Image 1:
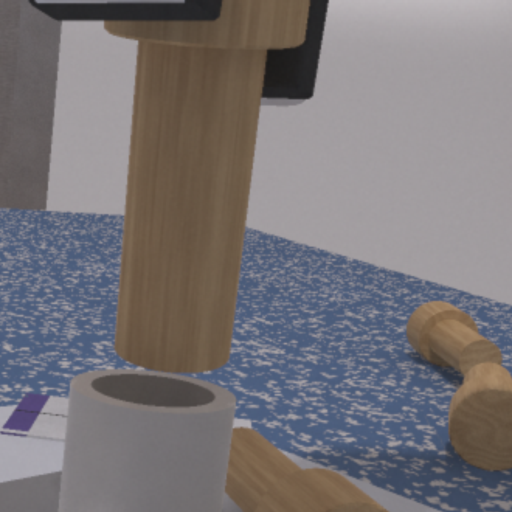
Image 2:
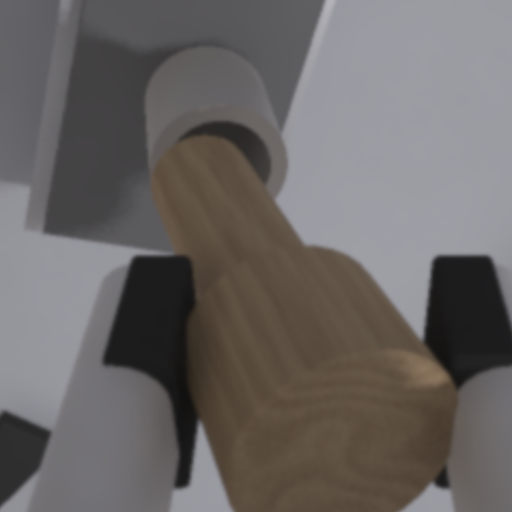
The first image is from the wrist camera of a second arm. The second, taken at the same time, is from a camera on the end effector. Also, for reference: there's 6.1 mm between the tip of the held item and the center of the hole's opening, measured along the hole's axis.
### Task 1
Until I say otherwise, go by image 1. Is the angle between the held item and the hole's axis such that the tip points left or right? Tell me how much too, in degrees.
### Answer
1° right
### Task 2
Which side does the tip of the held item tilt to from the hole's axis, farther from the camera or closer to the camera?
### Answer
farther
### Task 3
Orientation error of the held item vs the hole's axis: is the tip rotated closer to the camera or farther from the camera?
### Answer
farther
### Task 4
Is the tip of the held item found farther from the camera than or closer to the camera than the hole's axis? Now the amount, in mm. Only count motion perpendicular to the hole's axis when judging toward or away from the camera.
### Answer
3.4 mm farther
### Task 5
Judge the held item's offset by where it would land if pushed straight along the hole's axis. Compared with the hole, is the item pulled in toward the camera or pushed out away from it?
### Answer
Pushed out
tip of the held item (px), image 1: (171, 350)
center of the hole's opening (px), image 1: (152, 389)
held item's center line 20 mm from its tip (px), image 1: (183, 233)
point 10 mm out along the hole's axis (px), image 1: (159, 330)
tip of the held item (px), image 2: (201, 182)
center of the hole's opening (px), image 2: (219, 168)
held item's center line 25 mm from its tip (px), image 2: (236, 247)
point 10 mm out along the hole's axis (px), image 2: (225, 194)
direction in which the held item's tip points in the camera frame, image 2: [-0.34, -0.49, 0.80]
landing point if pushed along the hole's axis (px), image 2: (198, 167)
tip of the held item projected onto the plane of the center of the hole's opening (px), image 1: (167, 386)
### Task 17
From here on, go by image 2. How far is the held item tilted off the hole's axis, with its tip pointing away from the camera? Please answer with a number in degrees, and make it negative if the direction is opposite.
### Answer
2
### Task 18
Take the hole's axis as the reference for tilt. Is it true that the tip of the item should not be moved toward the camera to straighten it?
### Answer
No
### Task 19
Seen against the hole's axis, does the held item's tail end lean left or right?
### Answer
right
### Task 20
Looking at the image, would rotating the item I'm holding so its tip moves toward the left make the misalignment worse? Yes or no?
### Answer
Yes
